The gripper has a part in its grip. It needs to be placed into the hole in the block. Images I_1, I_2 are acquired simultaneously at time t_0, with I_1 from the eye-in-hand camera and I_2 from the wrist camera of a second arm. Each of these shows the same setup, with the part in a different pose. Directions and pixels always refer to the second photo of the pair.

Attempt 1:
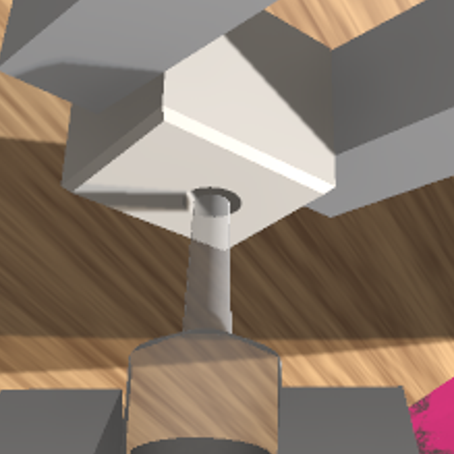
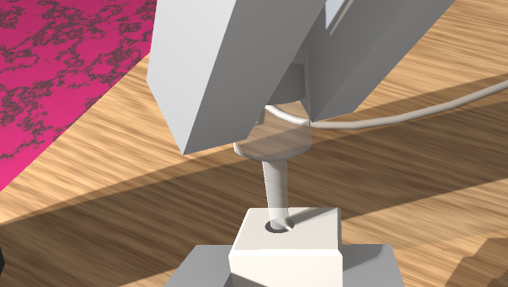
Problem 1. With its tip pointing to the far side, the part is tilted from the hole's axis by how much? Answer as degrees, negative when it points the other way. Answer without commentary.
0.0

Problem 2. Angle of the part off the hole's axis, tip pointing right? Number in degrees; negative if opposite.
0.0

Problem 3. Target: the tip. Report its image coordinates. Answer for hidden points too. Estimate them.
[279, 224]

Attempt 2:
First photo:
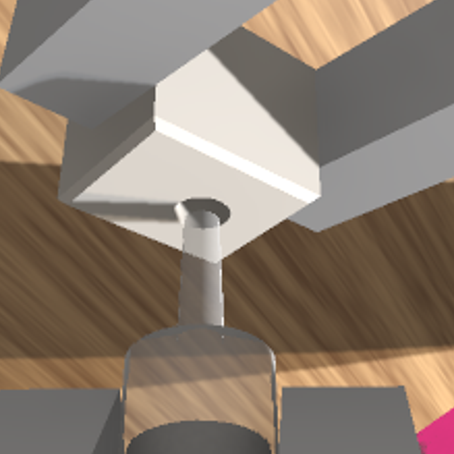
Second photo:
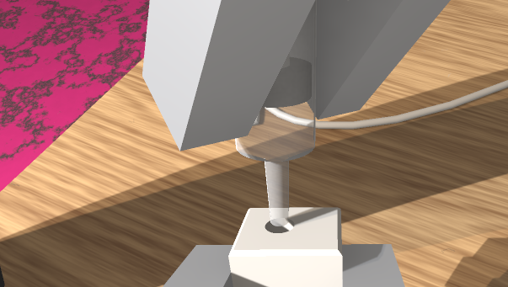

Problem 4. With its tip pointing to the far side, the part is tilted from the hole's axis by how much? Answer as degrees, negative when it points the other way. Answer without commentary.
5.6

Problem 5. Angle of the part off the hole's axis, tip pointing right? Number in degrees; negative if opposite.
-1.6

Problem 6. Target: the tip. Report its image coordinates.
[279, 221]

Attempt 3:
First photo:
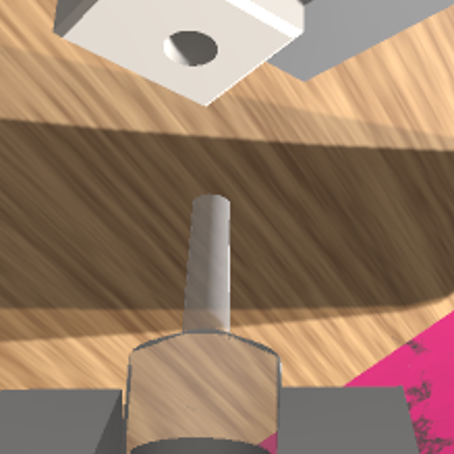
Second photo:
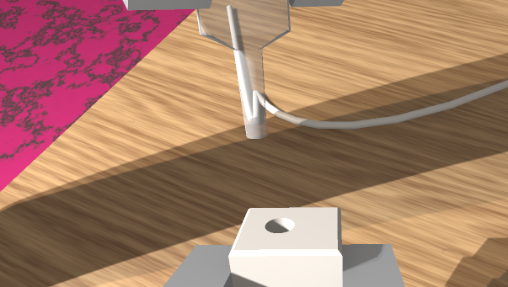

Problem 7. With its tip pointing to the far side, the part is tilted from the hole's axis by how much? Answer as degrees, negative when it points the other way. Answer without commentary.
0.0

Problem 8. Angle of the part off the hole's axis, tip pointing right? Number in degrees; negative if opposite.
0.1

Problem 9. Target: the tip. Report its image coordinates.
[256, 135]

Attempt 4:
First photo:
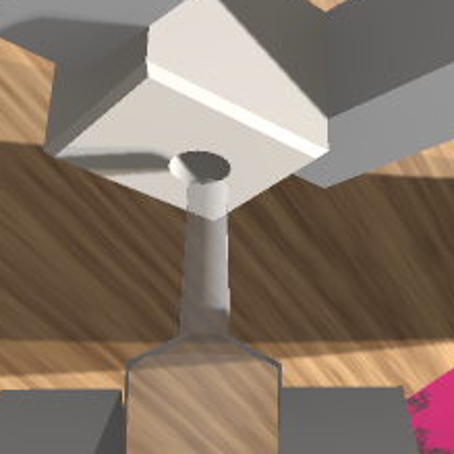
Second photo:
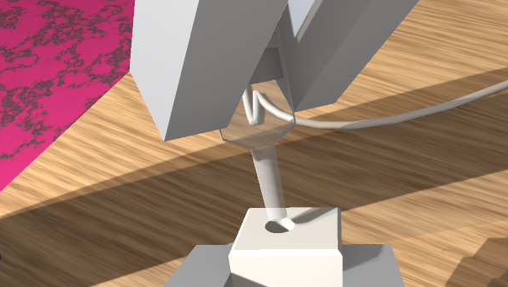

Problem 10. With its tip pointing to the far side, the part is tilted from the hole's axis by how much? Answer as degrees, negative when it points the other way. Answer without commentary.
-11.5

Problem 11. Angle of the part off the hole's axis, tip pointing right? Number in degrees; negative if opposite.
6.9

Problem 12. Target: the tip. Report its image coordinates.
[277, 217]
